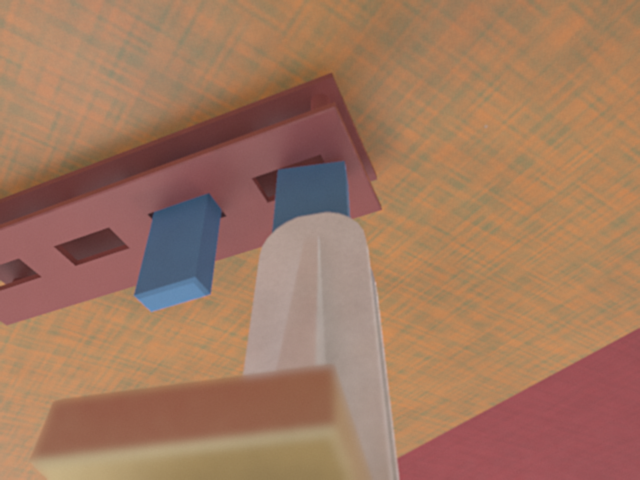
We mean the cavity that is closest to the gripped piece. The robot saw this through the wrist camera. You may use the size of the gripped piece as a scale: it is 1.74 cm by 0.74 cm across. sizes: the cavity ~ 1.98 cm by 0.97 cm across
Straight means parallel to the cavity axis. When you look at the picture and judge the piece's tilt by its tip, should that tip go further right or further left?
The tip should go further left.
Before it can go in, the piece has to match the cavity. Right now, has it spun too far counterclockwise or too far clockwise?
clockwise
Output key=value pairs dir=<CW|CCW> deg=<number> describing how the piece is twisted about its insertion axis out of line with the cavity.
dir=CW deg=13
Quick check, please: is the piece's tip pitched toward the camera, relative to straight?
No
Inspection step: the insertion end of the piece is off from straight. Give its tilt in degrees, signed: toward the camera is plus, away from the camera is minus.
-5°
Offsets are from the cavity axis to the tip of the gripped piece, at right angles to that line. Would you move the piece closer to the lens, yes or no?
No
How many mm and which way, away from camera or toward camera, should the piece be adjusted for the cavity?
1.9 mm away from the camera.
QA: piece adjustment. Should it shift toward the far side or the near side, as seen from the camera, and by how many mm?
Far side, 1.9 mm
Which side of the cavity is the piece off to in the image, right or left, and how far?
Right, 5.4 mm
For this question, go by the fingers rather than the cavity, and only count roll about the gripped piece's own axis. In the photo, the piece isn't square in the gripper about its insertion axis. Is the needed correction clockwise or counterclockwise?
Counterclockwise
